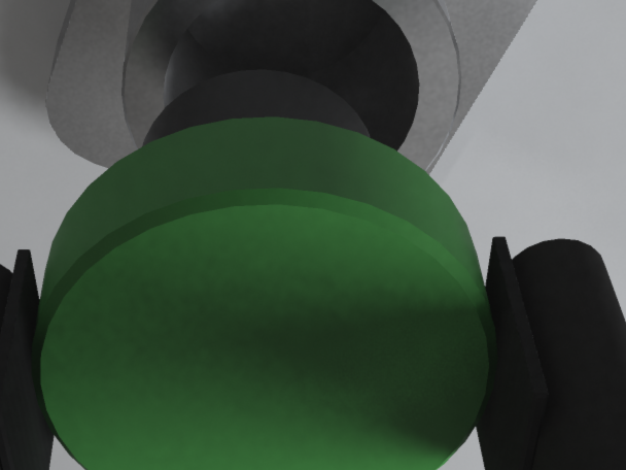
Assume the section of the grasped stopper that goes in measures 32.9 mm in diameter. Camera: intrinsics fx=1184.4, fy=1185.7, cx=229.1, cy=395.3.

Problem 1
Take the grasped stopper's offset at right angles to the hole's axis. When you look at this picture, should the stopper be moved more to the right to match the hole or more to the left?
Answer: right
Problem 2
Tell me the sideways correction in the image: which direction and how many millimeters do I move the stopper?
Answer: Right, 4.8 mm
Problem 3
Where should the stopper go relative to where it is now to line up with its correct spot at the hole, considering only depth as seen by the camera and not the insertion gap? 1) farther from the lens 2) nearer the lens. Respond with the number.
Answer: 1
